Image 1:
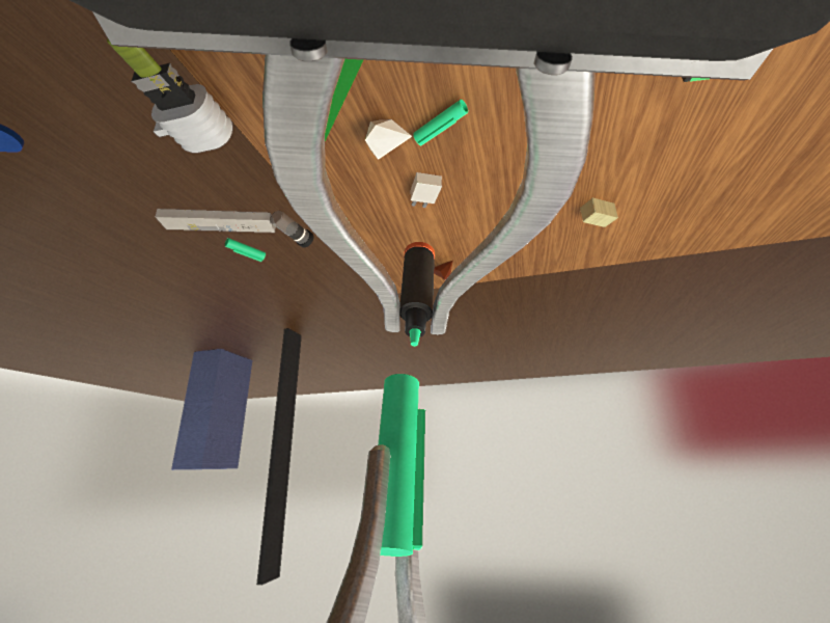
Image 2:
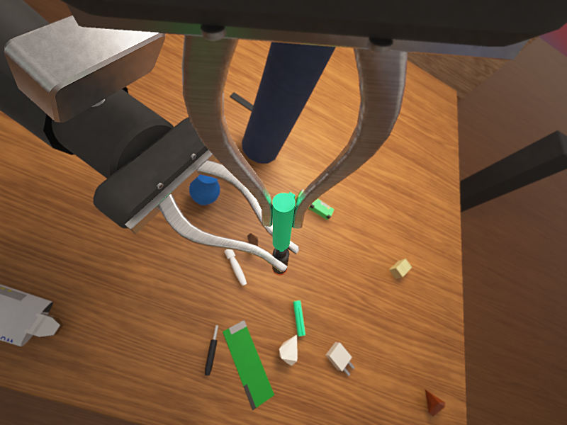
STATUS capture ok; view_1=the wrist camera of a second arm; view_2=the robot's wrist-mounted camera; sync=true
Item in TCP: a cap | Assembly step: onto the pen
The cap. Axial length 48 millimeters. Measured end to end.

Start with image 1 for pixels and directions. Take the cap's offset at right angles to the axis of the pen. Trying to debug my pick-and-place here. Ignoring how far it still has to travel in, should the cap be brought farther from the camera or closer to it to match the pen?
Closer

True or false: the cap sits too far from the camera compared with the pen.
True

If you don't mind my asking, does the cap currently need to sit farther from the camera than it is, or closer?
closer

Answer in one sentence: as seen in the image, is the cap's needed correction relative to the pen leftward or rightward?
Its needed correction is rightward.
